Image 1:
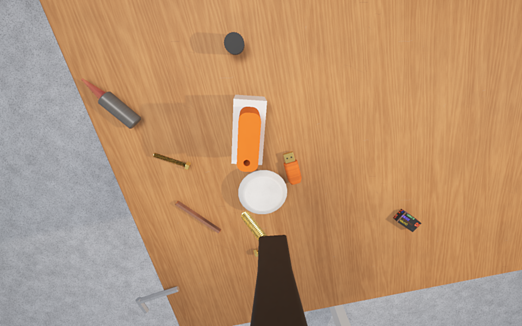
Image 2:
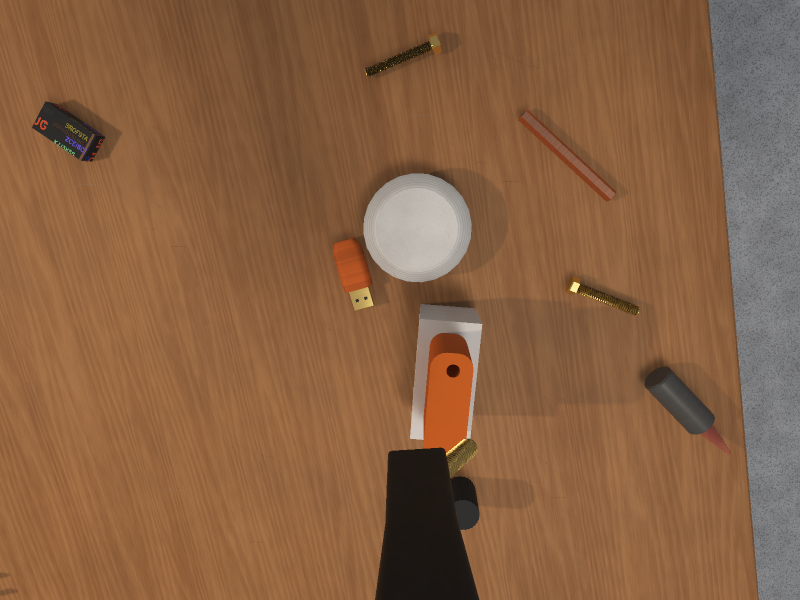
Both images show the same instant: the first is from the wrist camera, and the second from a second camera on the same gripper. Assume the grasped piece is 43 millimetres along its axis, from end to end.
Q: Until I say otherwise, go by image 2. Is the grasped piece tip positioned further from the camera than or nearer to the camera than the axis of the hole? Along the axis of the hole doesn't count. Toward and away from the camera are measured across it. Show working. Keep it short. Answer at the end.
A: Image 2: tip at (469, 447), hole at (453, 371)
Image 1: tip at (245, 214), hole at (246, 163)
Let g be the gap along the axis, d the offset away from image 2's camera, and s the offset to the right in image 2
s ≈ 1.4 mm
In image 2 it looks 24.0 mm out along the axis: 0.32 g + 0.95 d - 0.01 s = 24.0
In image 1 it looks 32.7 mm out along the axis: 0.35 g - 0.92 d + 0.19 s = 32.7
Solving: g = 84.4 mm, d = -3.1 mm
Answer: nearer

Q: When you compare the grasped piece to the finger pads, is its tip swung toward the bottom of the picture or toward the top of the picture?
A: down

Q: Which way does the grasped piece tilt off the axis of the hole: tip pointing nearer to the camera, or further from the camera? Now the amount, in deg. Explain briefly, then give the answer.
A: Tip at (469, 447)
10 mm back along its center line: (457, 457)
If it were straight, that would be at (471, 462)
The difference has a component of 5.3 px nearer to the camera
At about 3.15 px/mm, that's 5.3 / 3.15 = 1.7 mm
Its back end leans asin(1.7 / 10) = 10° that way, so its tip points further from the camera
Answer: 10° further

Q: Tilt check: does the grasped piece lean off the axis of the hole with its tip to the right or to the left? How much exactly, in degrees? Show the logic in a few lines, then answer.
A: Tip at (469, 447)
10 mm back along its center line: (457, 457)
If it were straight, that would be at (471, 462)
The difference has a component of 13.6 px to the left
At about 3.4 px/mm, that's 13.6 / 3.4 = 4.0 mm
Its back end leans asin(4.0 / 10) = 24° that way, so its tip points to the right
Answer: 24° right

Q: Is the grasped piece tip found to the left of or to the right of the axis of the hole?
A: right
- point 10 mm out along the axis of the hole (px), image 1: (246, 166)
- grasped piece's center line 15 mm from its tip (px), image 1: (255, 228)
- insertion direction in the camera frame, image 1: [-0.06, -0.35, 0.94]
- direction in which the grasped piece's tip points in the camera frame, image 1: [-0.48, -0.40, 0.79]
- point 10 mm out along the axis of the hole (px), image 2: (454, 378)
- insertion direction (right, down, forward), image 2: [0.05, -0.19, 0.98]
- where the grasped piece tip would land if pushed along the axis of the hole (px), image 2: (455, 364)
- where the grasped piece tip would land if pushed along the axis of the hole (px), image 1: (245, 166)

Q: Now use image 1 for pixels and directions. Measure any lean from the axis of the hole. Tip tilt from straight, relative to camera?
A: 5° toward the camera.

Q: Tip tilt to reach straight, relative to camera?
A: 5° away from the camera.
